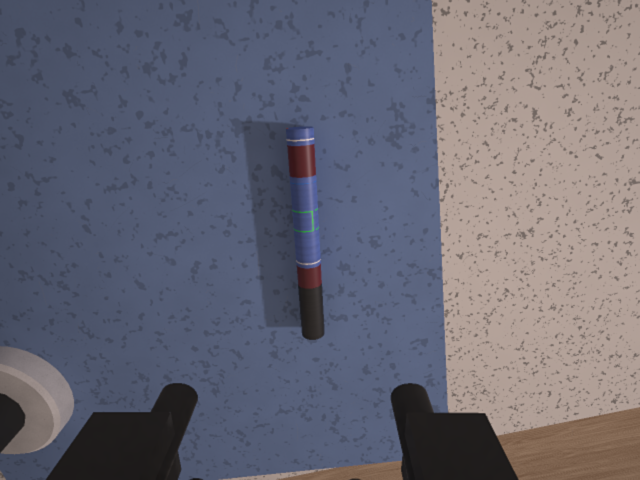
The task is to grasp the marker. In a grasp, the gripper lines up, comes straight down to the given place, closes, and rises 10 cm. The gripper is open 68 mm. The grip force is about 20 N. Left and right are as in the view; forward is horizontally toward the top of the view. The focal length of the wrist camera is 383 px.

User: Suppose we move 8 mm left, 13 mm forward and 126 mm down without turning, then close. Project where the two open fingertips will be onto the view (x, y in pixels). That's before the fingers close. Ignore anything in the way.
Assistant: (242, 235) and (347, 235)

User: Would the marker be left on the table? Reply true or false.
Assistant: false
